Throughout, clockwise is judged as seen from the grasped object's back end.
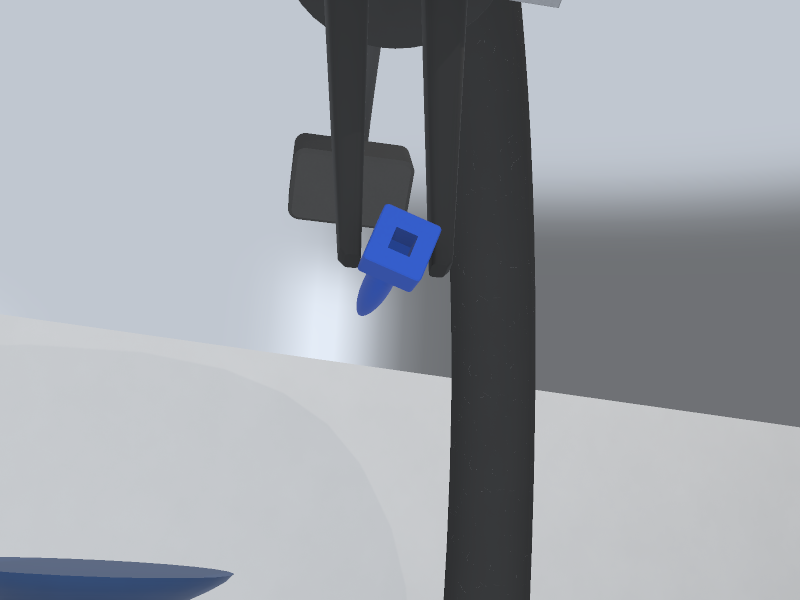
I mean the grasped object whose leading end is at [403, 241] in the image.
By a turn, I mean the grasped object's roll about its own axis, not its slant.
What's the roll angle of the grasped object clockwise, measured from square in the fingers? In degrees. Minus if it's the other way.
-18.0
